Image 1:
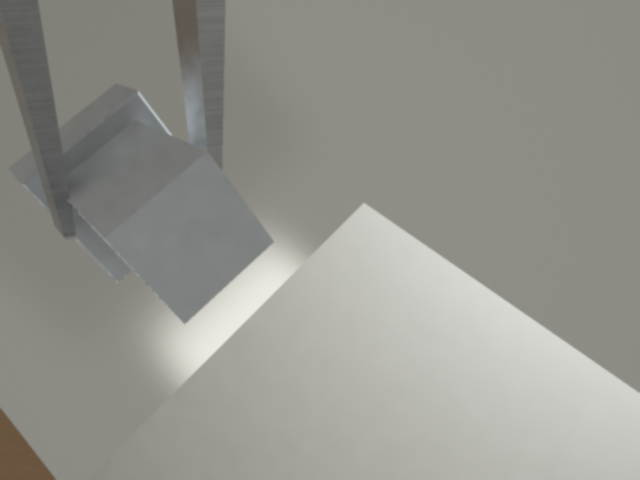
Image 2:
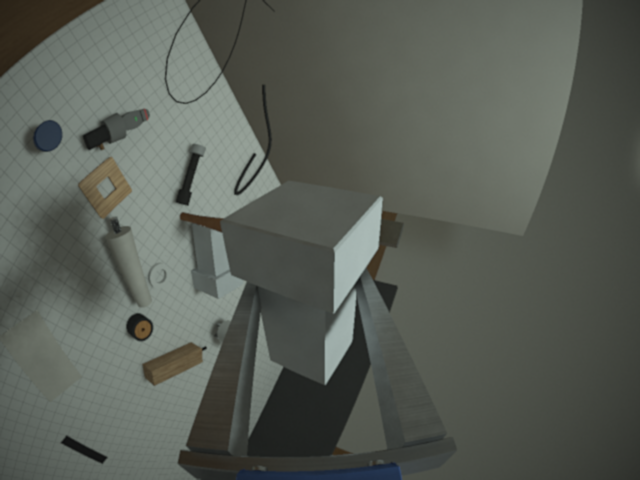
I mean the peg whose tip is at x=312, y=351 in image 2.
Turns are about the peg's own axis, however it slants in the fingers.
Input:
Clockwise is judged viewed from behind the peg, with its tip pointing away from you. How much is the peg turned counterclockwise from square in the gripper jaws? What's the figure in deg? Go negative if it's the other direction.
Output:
-31
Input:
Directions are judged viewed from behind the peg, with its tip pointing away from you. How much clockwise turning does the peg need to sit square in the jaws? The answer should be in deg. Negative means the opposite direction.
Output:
-31
